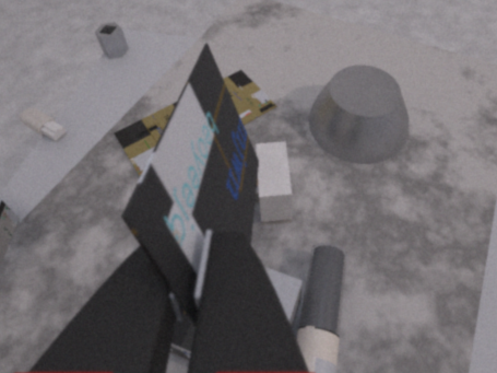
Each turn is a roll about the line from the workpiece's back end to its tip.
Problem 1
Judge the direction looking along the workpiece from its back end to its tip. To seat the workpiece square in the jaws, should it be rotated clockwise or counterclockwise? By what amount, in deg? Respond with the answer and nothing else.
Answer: Clockwise, 18°
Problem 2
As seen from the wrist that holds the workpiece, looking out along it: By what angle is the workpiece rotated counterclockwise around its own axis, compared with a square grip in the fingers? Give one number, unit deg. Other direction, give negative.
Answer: 18
